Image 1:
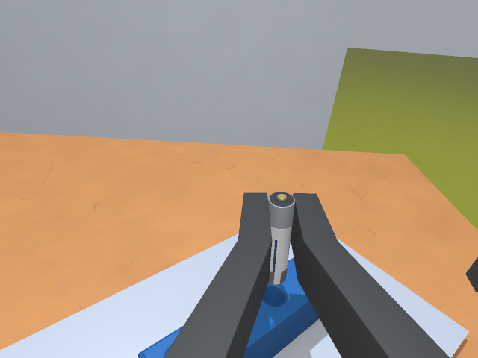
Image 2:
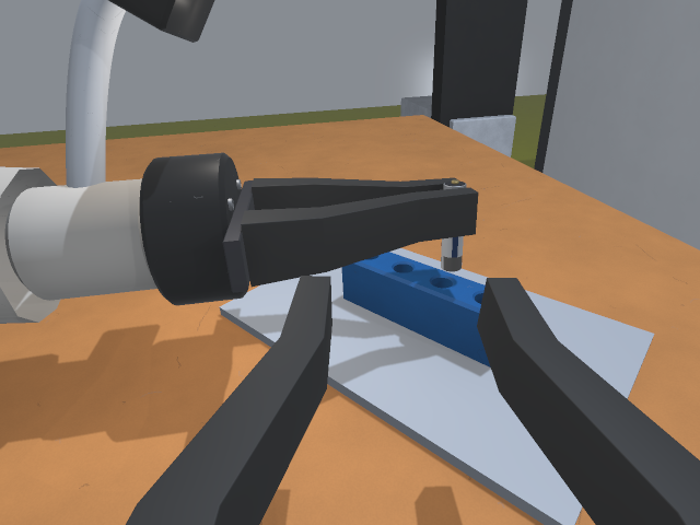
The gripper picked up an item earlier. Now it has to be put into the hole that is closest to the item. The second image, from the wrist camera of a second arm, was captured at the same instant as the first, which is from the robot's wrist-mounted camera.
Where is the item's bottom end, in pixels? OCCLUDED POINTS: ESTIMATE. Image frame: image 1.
(274, 275)
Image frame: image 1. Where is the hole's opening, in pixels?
(273, 294)
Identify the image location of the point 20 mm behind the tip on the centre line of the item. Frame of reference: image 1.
(277, 244)
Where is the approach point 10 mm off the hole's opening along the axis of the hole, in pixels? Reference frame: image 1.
(276, 279)
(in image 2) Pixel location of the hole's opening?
(442, 281)
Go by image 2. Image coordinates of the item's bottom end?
(451, 267)
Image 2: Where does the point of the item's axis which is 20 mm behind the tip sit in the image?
(452, 231)
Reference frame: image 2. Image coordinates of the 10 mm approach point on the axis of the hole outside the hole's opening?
(443, 264)
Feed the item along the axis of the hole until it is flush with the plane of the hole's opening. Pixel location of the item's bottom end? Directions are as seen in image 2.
(450, 280)
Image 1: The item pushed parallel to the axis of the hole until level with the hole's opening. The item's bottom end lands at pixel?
(272, 286)
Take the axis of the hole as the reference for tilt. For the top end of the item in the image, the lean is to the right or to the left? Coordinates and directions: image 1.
left
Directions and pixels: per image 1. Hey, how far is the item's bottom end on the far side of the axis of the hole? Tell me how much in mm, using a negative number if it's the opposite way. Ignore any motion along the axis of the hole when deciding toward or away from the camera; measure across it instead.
+4
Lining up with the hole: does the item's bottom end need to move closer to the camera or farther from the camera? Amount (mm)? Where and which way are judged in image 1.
4 mm closer
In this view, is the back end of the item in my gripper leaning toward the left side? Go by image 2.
Yes
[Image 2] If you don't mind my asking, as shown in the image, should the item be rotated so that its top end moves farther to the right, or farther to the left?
Its top end should move 2° farther to the right.
